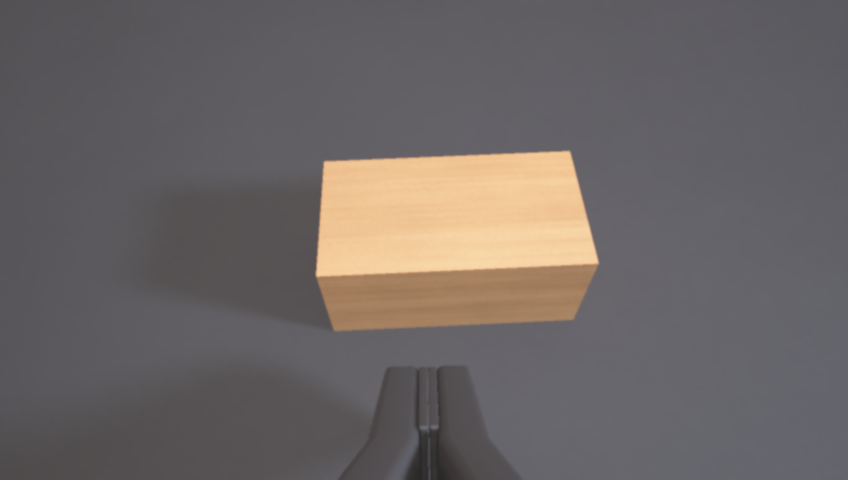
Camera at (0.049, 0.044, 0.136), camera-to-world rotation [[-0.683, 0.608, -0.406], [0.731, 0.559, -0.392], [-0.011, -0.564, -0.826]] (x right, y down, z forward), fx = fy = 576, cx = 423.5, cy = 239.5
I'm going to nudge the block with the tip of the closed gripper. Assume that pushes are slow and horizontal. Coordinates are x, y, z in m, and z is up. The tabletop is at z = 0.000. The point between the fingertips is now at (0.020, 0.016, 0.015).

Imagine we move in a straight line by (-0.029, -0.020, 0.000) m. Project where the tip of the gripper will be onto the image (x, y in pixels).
(447, 264)

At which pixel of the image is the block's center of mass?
(450, 242)

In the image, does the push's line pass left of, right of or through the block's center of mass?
Through it

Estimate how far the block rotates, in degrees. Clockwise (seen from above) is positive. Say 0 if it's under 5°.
0
